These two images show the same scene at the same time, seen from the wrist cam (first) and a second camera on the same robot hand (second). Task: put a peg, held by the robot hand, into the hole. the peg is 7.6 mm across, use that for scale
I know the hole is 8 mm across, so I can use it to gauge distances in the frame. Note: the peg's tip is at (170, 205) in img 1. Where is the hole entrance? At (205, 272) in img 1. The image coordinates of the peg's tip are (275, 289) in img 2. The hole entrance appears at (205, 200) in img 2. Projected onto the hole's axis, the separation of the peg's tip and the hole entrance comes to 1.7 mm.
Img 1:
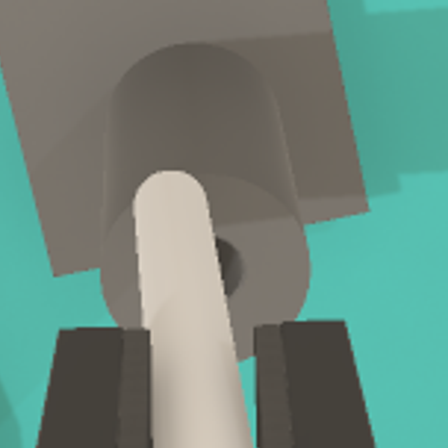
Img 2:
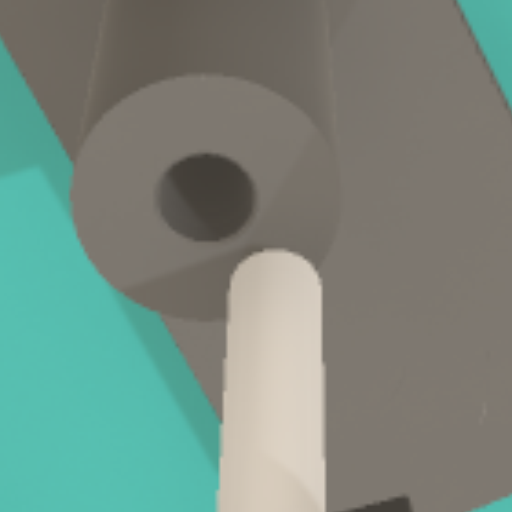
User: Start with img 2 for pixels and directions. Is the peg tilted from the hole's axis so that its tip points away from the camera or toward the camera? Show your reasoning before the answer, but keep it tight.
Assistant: If it were straight, the peg would be seen about 28° from end-on
It's seen about 32° from end-on
Its back end leans 32 - 28 = 4° away from the camera, so its tip points toward the camera
Answer: Toward
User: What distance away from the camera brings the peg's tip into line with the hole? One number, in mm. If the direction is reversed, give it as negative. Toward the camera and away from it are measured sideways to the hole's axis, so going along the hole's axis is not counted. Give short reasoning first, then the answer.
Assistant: Img 2: tip at (275, 289), hole at (205, 200)
Img 1: tip at (170, 205), hole at (205, 272)
Let g be the gap along the axis, d the offset away from img 2's camera, and s the offset to the right in img 2
s ≈ 5.9 mm
In img 2 it looks 7.0 mm out along the axis: 0.44 g + 0.9 d - 0.03 s = 7.0
In img 1 it looks -7.0 mm out along the axis: 0.46 g - 0.83 d - 0.31 s = -7.0
Solving: g = 1.7 mm, d = 7.2 mm
Answer: -7.2
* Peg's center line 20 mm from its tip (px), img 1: (181, 288)
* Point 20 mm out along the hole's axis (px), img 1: (214, 372)
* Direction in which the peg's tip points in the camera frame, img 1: [-0.05, -0.17, 0.98]
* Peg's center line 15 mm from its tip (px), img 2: (273, 394)
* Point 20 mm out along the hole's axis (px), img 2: (199, 320)
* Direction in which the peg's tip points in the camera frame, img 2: [0.03, -0.38, 0.93]
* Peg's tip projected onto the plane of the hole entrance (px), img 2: (275, 280)
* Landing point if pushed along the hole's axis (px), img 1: (170, 198)
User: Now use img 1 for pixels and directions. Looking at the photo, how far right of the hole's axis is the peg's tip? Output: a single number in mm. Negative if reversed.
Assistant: -3.2
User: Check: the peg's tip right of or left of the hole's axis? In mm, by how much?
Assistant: Left, 3.2 mm
